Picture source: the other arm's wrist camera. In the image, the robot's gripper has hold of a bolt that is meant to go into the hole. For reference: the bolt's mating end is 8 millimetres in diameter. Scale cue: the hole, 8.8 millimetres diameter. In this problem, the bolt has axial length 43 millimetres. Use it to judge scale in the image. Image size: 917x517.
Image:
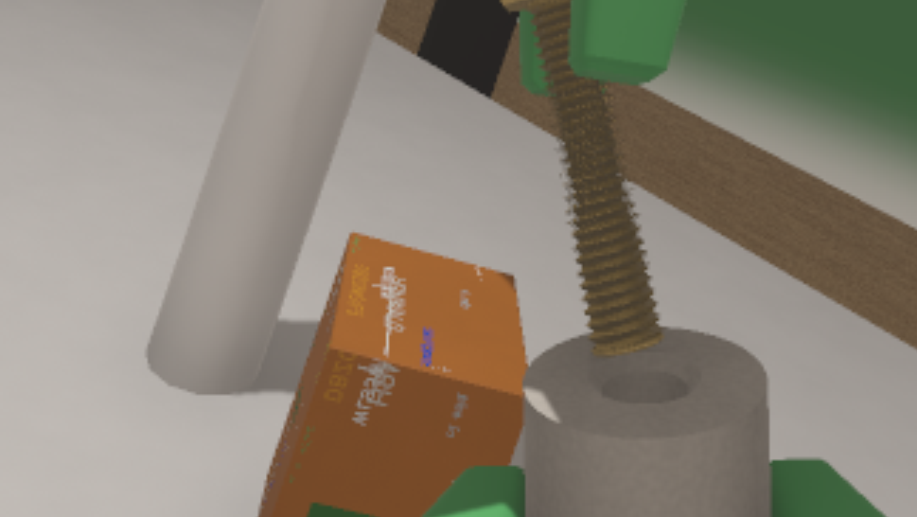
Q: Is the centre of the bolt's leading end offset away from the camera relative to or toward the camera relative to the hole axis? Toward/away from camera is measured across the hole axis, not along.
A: away

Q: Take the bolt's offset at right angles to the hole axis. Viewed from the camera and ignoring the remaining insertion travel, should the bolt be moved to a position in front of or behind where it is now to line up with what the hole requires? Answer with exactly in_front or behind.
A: in_front

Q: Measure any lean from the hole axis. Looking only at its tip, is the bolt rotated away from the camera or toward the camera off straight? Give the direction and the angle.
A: Toward the camera, 13°

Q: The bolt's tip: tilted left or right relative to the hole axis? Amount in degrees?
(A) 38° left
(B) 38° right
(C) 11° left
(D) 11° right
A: D

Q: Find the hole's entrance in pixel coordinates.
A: [644, 376]

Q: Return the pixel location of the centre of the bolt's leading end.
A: [628, 346]

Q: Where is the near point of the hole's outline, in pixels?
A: [645, 397]

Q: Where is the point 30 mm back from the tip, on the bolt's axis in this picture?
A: [572, 59]

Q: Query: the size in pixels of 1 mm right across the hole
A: 10.0

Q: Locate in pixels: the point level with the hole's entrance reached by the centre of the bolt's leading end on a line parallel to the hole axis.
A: [628, 358]

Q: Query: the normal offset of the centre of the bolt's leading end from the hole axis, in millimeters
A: 4.5 mm
